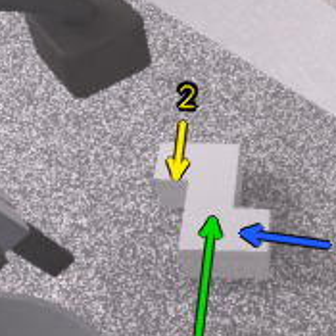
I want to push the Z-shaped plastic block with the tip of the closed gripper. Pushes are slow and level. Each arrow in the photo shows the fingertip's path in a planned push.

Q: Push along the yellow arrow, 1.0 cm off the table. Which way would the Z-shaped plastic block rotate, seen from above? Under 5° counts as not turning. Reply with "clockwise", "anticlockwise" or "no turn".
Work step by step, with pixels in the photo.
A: The push goes from (182, 123) to (176, 176).
In the photo, it goes mostly down.
The center of mass is at (213, 208). Projected to the push's height, it's at (213, 213).
The push's line passes left of the center of mass.
Pushing down, left of the center of mass, turns it counterclockwise.
Answer: anticlockwise
